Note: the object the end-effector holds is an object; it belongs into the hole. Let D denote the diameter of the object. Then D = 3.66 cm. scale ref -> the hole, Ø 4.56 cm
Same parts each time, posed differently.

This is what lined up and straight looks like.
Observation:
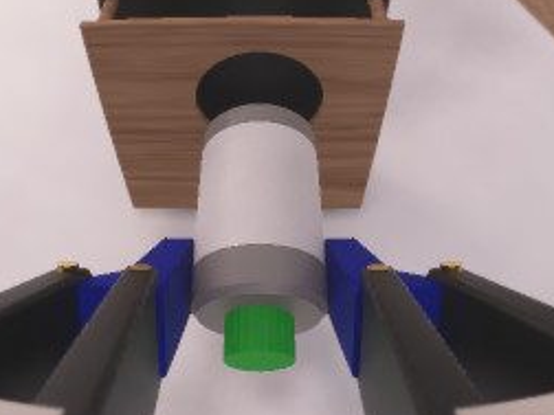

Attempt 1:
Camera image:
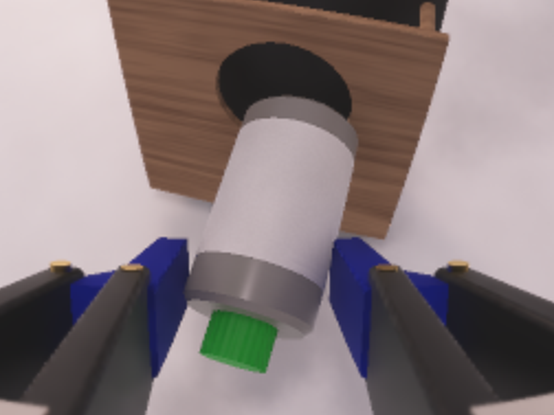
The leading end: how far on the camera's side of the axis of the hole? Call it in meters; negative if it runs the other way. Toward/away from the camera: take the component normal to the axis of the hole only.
-0.0015
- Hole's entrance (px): [282, 99]

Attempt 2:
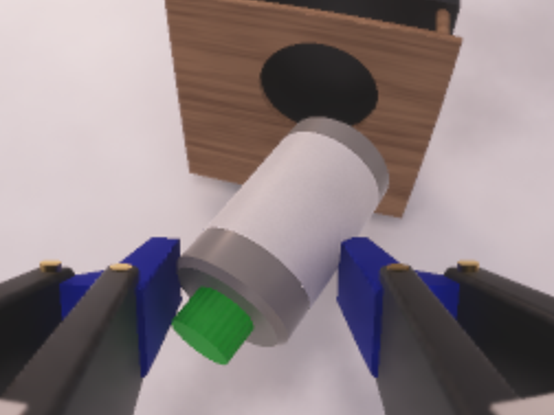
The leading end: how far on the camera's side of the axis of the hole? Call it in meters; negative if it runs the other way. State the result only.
0.0043
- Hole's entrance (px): [317, 92]

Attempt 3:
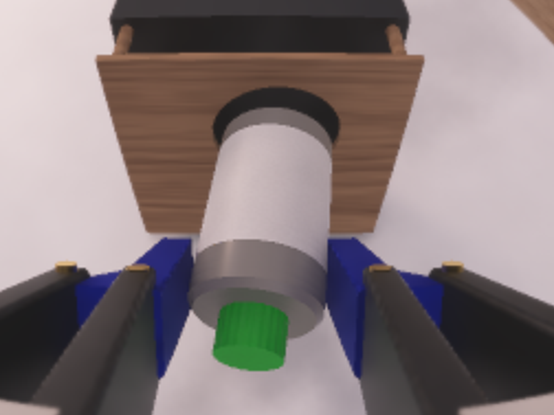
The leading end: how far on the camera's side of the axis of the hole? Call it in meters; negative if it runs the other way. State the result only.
0.0051
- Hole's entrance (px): [276, 134]

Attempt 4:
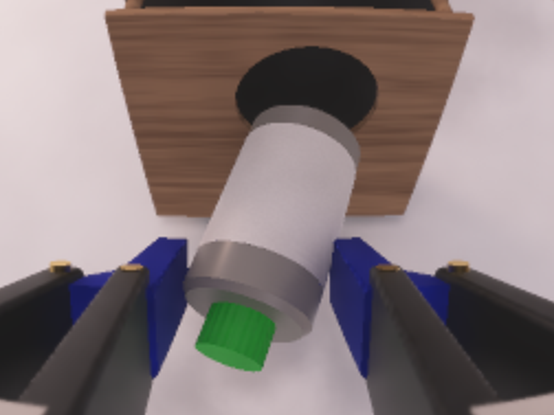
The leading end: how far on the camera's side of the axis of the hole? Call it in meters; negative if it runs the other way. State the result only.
-0.0127
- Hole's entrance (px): [307, 102]

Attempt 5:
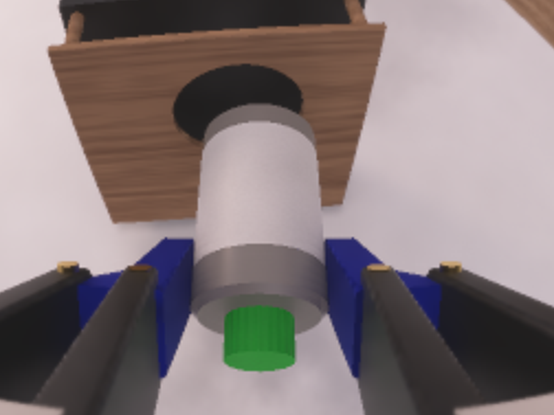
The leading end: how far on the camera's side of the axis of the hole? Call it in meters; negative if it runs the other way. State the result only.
-0.0011
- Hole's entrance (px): [238, 112]

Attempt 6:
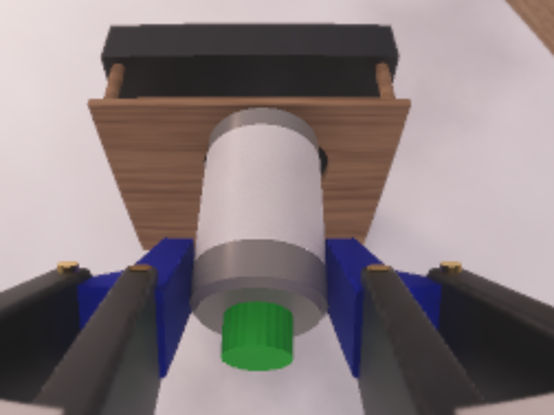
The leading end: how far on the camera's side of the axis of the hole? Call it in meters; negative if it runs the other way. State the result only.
0.0168
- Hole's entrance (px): [266, 168]

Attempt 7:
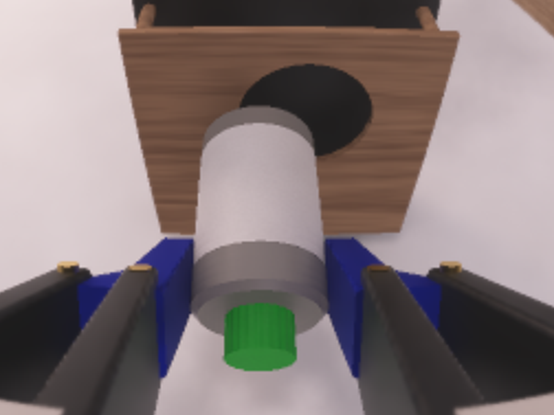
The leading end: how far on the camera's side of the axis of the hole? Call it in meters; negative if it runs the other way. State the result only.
-0.0043
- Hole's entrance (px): [305, 118]
